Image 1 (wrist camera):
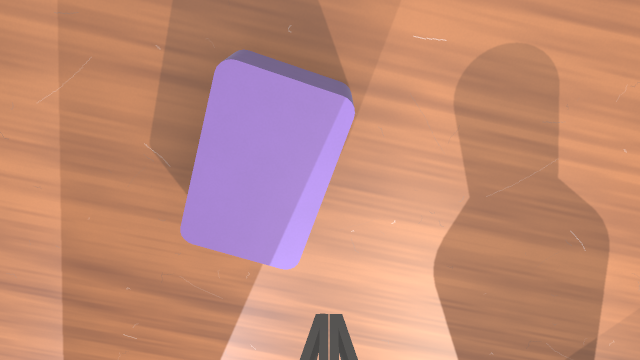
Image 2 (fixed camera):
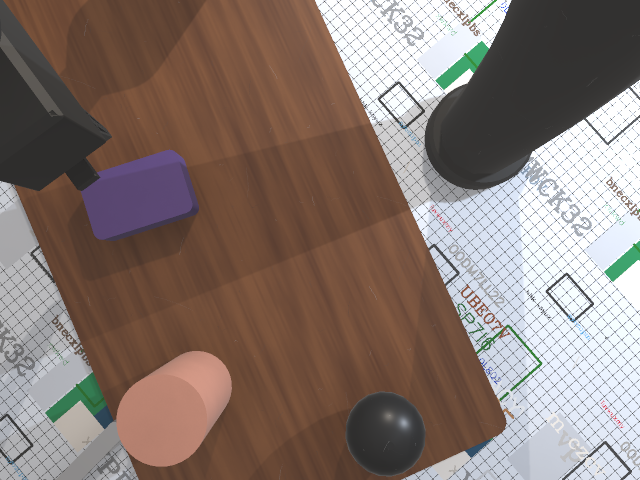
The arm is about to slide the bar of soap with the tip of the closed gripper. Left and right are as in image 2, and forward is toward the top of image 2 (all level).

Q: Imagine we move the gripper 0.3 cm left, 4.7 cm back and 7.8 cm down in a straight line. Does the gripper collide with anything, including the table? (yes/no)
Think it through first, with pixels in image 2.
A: Path of the gripper's tip: (104, 135) to (136, 212)
Height above the table: 8.7 cm to 0.9 cm
After 7.3 cm, a finger hits the bar of soap at (130, 205).
Answer: yes
